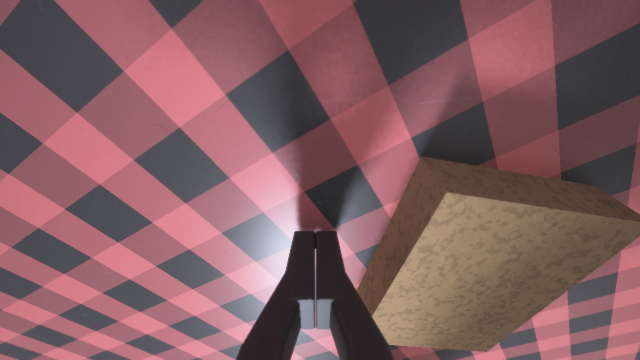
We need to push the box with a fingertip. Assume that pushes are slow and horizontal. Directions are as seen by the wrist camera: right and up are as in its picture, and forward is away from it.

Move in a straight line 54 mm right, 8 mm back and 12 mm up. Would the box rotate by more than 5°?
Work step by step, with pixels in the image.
The push goes from [315, 246] to [432, 224].
In the image, it goes mostly right.
The center of mass is at [460, 273]. Projected to the push's height, it's at [457, 268].
The push's line passes above the center of mass.
Pushing right, above the center of mass, turns it clockwise.
Answer: Yes.
